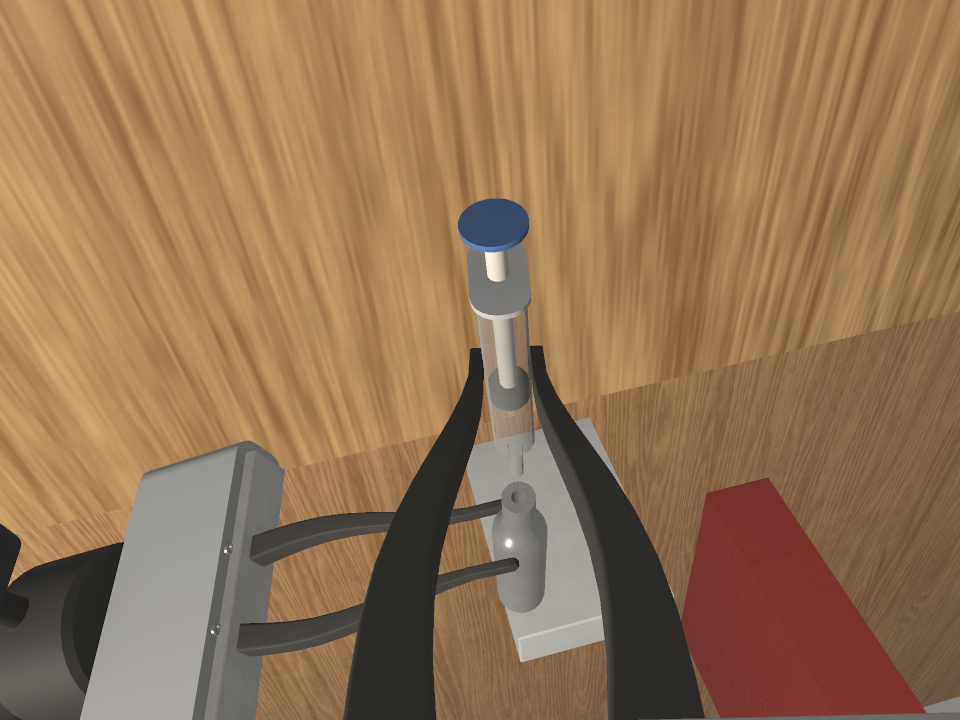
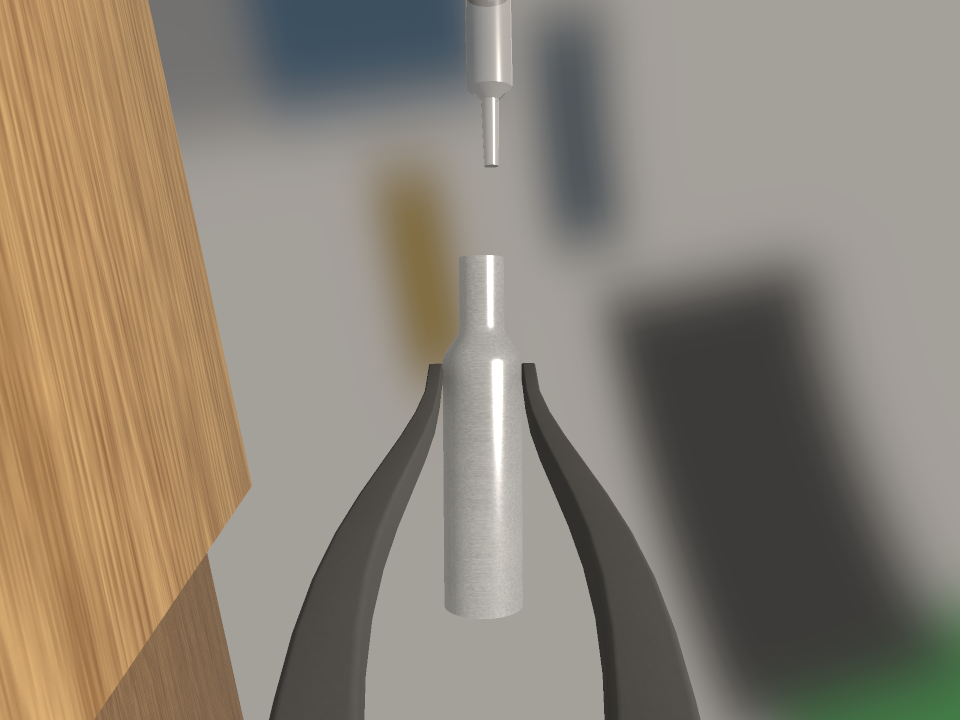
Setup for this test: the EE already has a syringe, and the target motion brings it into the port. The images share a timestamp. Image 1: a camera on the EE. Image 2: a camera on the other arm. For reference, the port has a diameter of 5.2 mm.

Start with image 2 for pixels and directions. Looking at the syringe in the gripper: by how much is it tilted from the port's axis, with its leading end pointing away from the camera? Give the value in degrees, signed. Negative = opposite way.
2

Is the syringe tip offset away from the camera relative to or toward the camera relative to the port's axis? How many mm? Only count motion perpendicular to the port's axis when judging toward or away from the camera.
toward, 0.3 mm

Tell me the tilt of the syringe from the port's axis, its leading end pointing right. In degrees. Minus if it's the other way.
1

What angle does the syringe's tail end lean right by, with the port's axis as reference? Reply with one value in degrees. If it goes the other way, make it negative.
-1

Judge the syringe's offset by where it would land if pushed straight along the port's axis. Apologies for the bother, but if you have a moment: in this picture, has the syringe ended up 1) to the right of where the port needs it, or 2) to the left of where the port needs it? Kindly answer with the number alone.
1

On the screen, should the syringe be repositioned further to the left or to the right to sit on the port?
It should be repositioned further to the left.
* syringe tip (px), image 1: (517, 471)
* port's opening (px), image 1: (518, 497)
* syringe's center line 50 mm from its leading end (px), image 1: (508, 379)
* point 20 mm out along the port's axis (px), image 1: (517, 469)
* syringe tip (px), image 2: (491, 166)
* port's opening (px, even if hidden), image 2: (481, 257)
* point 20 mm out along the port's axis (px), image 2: (480, 182)
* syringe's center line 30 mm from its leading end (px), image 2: (488, 50)
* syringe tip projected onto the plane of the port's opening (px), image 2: (491, 257)
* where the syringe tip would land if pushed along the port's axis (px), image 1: (518, 504)
